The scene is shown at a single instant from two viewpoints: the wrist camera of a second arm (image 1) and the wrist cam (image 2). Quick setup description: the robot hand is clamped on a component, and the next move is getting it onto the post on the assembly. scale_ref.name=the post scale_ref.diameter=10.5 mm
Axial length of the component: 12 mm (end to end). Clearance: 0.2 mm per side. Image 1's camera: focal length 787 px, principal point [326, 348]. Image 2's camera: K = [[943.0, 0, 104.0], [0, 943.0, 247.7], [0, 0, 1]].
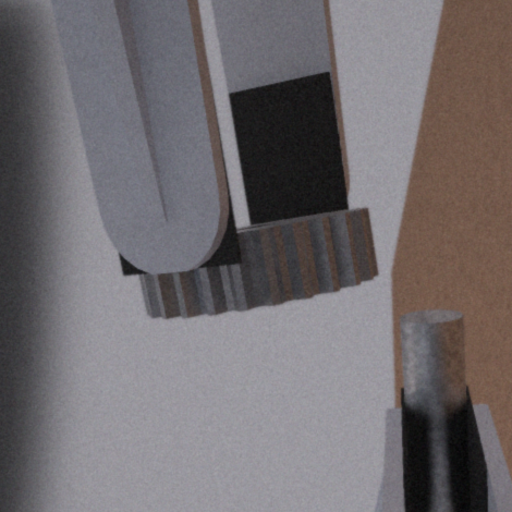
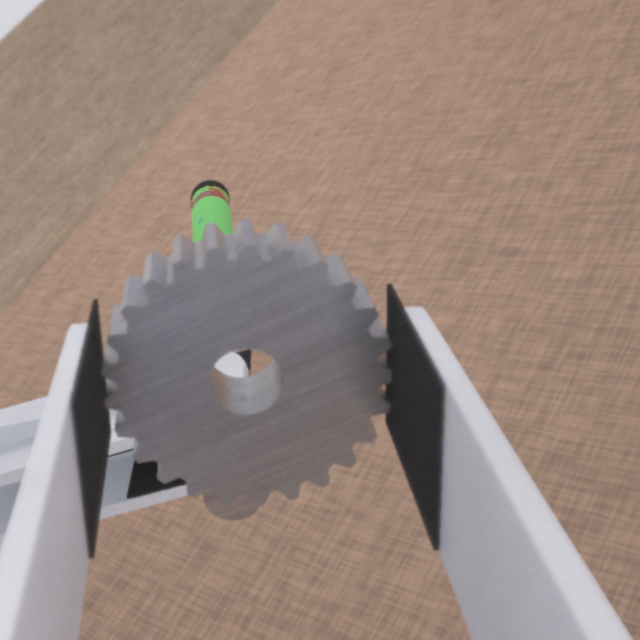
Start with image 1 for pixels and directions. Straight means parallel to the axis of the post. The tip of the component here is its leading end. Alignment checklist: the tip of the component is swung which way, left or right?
right
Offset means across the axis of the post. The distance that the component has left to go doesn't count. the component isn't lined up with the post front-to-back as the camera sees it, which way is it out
back, away from the camera
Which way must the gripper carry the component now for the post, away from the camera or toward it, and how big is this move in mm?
Toward the camera, 16.2 mm.
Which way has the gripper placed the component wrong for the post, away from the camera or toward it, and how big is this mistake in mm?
Away from the camera, 16.2 mm.
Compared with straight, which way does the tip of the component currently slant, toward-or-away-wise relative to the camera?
Toward the camera
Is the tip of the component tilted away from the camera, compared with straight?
No
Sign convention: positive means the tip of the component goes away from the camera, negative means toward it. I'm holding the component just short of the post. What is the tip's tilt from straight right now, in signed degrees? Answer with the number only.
-3
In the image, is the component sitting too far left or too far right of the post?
Left
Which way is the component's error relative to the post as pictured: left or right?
Left
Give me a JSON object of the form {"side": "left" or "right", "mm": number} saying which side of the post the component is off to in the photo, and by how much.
{"side": "left", "mm": 29.1}
